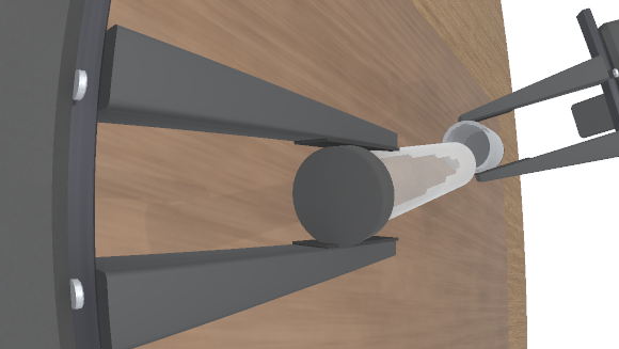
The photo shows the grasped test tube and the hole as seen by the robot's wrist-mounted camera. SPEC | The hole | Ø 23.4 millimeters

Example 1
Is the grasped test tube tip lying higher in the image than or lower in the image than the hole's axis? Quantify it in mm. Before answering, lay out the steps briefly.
Tip at [454, 164], hole at [467, 146]
Gap along the axis ≈ 21.3 mm
Pushed straight in, it lands at [462, 164]
Its miss has a component of 17.8 px down in the image
Scale that way ≈ 1.94 px/mm
Offset = 17.8 / 1.94 = 9.2 mm
So: Lower, 9.2 mm
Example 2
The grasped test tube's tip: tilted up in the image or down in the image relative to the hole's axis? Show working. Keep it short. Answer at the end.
Tip at [454, 164]
50 mm back along its center line: [421, 173]
If it were straight, that would be at [428, 164]
The difference has a component of 9.5 px down in the image
At about 2.65 px/mm, that's 9.5 / 2.65 = 3.6 mm
Its back end leans asin(3.6 / 50) = 4° that way, so its tip points up in the image
So: Up
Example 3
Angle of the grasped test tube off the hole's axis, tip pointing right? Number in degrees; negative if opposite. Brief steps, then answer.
Tip at [454, 164]
50 mm back along its center line: [421, 173]
If it were straight, that would be at [428, 164]
The difference has a component of 7.7 px left
At about 2.56 px/mm, that's 7.7 / 2.56 = 3.0 mm
Its back end leans asin(3.0 / 50) = 3° that way, so its tip points right
So: 3
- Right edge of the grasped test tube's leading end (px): [474, 164]
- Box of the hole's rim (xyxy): [445, 124, 489, 169]
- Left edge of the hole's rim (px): [445, 147]
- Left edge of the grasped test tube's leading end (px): [435, 164]
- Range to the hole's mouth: 25.4 cm
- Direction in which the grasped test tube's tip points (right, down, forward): [0.39, -0.12, 0.91]
